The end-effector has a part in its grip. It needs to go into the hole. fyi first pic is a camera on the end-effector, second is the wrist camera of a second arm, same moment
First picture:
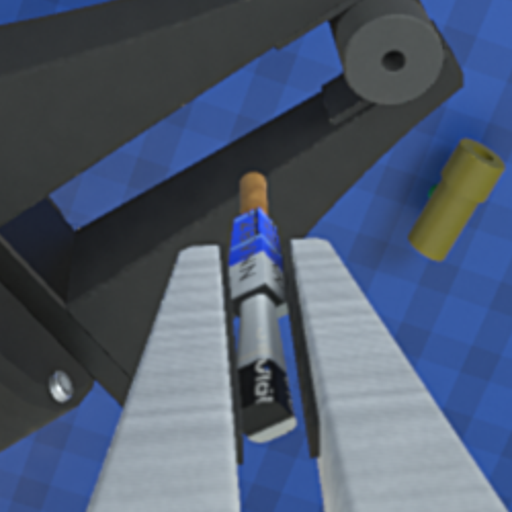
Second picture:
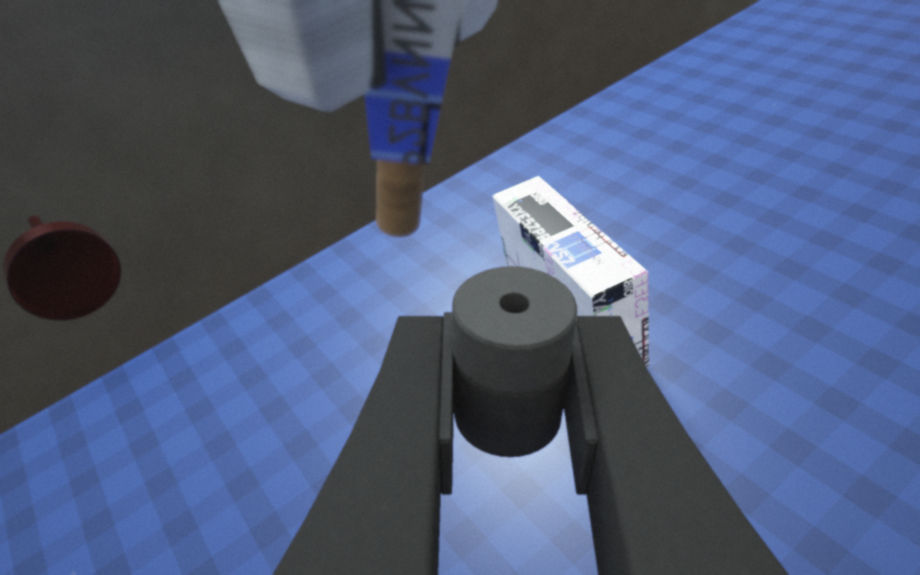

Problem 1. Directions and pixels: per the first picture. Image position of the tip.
[252, 181]
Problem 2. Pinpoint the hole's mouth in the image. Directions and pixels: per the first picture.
[393, 61]
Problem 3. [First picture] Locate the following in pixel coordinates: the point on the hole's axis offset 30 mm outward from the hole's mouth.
[434, 165]
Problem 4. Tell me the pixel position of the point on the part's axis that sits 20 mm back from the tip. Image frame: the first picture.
[258, 297]
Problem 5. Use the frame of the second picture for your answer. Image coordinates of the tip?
[398, 222]
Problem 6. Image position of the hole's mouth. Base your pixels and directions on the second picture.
[514, 302]
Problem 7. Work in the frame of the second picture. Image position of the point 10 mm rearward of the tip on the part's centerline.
[403, 115]
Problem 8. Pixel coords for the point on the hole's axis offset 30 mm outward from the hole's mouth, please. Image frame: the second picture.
[527, 88]
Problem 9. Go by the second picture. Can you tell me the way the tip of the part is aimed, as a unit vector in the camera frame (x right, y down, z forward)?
[-0.12, 0.67, 0.73]
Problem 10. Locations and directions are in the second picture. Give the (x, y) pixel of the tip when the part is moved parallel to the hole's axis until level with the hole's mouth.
[415, 439]
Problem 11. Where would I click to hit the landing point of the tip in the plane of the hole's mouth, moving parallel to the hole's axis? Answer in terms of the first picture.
[239, 80]
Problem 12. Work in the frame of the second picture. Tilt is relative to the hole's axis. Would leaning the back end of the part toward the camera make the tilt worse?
Yes
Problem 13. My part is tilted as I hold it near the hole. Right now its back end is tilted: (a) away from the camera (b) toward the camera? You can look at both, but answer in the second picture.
b
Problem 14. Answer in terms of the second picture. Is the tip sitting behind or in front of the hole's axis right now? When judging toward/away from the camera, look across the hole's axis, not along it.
In front
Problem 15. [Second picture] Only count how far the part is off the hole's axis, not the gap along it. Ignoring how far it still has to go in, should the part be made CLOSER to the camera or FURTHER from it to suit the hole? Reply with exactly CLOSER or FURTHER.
FURTHER
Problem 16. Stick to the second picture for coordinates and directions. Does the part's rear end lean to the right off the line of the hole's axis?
Yes
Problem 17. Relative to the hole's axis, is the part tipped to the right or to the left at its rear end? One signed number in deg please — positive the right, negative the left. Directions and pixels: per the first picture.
-5
